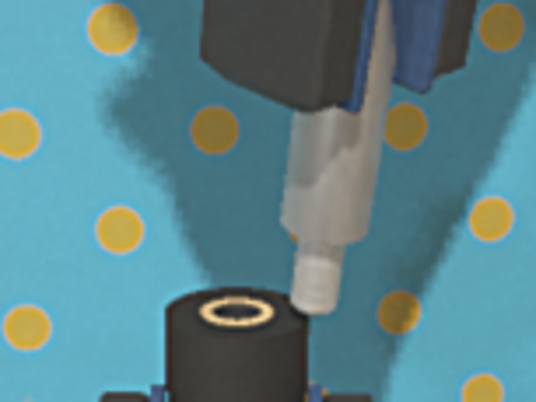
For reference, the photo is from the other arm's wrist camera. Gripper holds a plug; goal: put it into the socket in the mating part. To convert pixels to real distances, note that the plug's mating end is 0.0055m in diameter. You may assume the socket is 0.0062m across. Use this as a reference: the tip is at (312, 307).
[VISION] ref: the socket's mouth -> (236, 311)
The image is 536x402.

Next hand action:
Tilt the plug's rear end 5° left and 8° farther from the camera, pivoting on its tip. Move the plug 9 mm left and 3 mm farther from the camera. Then push it straight in.
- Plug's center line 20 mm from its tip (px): (335, 150)
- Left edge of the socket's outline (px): (211, 311)
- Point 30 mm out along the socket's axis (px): (237, 62)
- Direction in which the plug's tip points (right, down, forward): [-0.10, 0.84, 0.53]
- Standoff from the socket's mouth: 2 mm
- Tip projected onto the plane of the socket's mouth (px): (312, 321)
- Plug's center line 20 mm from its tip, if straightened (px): (317, 142)
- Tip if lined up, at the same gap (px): (236, 298)
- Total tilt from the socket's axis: 9°
